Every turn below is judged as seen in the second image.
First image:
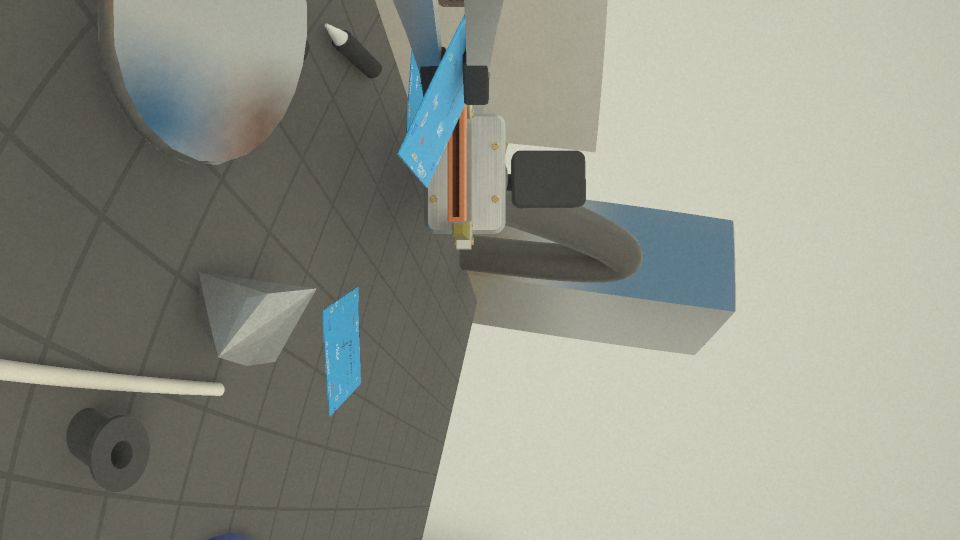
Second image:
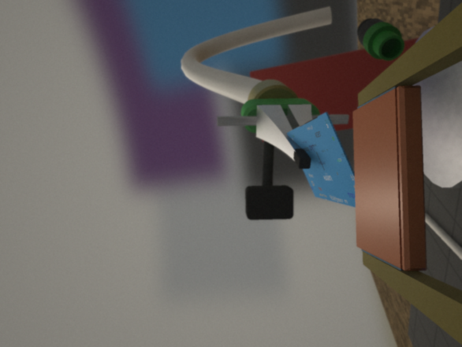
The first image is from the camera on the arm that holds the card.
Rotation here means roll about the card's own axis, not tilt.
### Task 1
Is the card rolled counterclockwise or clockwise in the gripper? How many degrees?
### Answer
Counterclockwise, 24 degrees
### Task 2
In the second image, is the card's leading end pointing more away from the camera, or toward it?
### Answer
Toward
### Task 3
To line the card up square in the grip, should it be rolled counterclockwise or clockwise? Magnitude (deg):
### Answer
Clockwise, 24 degrees
